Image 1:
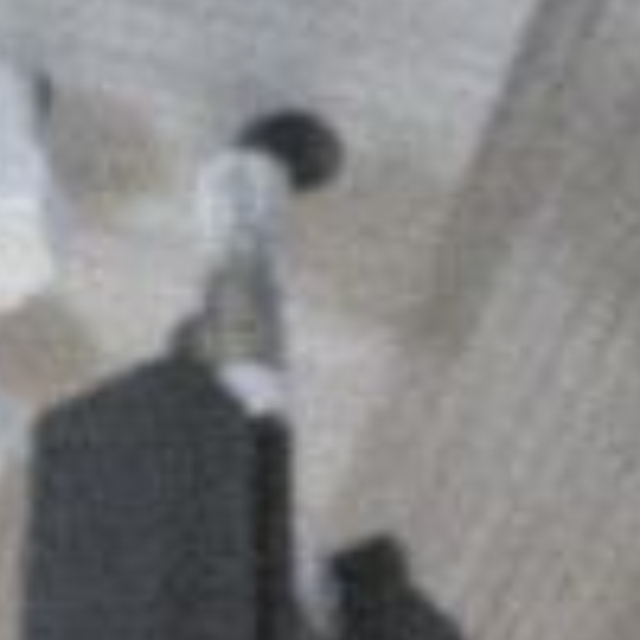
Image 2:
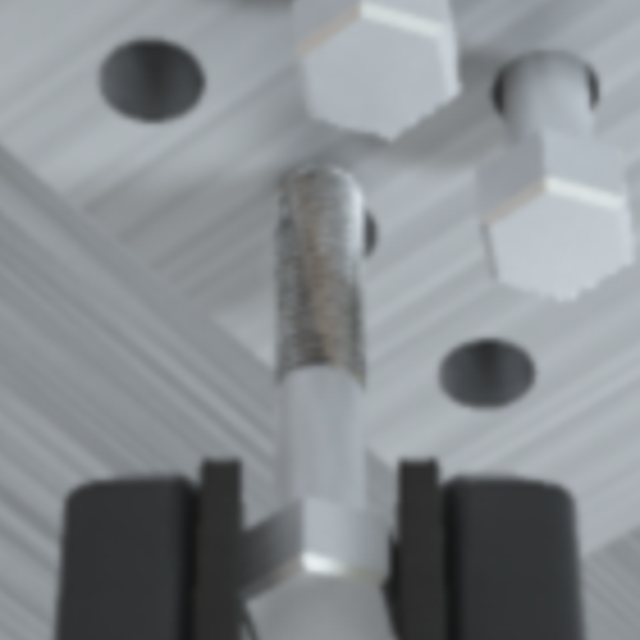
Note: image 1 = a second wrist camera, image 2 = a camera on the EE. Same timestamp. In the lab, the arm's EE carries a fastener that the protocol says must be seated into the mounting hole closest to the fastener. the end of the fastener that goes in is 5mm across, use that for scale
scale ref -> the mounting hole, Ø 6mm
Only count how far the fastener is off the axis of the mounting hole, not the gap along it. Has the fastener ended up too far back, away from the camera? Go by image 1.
Yes
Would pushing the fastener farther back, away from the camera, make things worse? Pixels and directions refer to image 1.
Yes
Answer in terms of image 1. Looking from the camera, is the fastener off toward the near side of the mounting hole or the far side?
Far side
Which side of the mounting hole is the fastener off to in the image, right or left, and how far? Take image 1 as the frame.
Left, 2.3 mm
